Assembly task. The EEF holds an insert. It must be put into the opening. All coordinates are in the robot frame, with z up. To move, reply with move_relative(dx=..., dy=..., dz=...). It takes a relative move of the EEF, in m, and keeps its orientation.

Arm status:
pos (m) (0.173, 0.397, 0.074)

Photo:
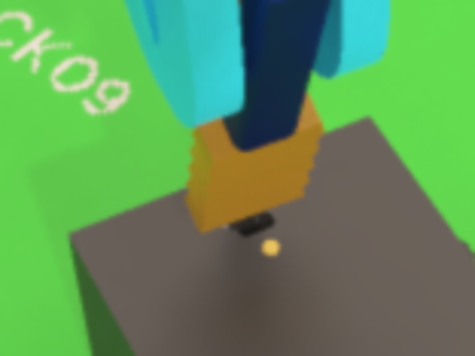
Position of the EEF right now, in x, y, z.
(0.173, 0.397, 0.074)
